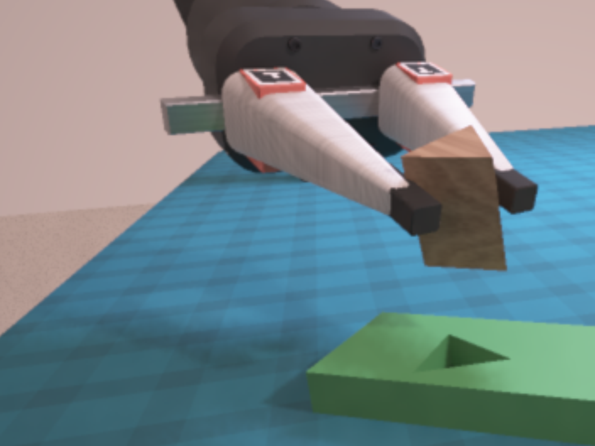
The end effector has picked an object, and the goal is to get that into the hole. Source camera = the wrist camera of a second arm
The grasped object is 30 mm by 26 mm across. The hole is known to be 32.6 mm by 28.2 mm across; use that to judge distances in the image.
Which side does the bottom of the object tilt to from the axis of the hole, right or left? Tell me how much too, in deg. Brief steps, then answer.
Bottom at (472, 255)
30 mm back along its center line: (459, 175)
If it were straight, that would be at (467, 167)
The difference has a component of 8.2 px left
At about 3.06 px/mm, that's 8.2 / 3.06 = 2.7 mm
Its tail end leans asin(2.7 / 30) = 5° that way, so its bottom points right
Final answer: Right, 5°
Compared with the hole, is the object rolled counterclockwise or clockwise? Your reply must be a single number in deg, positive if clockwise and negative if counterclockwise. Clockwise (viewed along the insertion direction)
30
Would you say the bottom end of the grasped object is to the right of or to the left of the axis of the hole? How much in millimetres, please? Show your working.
Bottom at (472, 255), hole at (457, 354)
Gap along the axis ≈ 27.4 mm
Pushed straight in, it lands at (477, 327)
Its miss has a component of 21.3 px right
Scale that way ≈ 2.86 px/mm
Offset = 21.3 / 2.86 = 7.4 mm
Final answer: Right, 7.4 mm
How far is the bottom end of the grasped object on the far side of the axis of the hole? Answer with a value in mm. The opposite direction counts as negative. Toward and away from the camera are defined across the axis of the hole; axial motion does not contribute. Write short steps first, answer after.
Bottom at (472, 255), hole at (457, 354)
Gap along the axis ≈ 27.4 mm
Pushed straight in, it lands at (477, 327)
Its miss has a component of 25.4 px to the far side
Scale that way ≈ 1.12 px/mm
Offset = 25.4 / 1.12 = 22.7 mm
Final answer: 22.7
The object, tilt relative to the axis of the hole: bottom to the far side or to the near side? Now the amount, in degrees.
Far side, 15°
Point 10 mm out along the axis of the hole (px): (455, 326)
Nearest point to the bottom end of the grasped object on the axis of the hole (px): (451, 275)
